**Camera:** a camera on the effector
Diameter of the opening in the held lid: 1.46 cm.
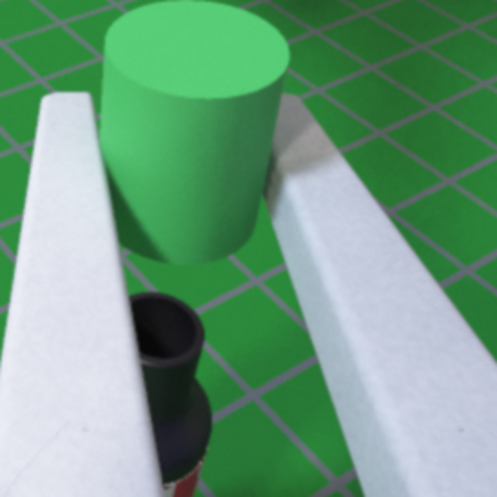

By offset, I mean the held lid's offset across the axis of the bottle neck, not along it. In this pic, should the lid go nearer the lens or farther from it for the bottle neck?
Farther

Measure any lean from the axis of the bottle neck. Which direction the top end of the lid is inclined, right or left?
It is inclined to the left.

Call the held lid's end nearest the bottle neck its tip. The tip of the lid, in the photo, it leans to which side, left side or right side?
right

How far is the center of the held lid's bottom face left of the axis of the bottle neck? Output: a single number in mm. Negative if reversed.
0.8

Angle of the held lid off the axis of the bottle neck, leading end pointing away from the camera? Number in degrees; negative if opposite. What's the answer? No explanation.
-1

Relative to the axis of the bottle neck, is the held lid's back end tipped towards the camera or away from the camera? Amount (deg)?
away, 1°

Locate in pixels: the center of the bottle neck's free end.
[157, 326]

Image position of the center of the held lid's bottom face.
[174, 209]

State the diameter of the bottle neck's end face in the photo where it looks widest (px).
97 px

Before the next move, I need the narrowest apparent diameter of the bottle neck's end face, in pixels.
73 px

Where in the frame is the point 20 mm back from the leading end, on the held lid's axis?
[192, 68]

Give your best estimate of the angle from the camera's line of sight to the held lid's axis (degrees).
48°

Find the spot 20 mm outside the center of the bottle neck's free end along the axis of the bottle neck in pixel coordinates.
[178, 225]

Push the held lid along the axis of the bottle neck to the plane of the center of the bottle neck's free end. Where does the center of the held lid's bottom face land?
[147, 345]
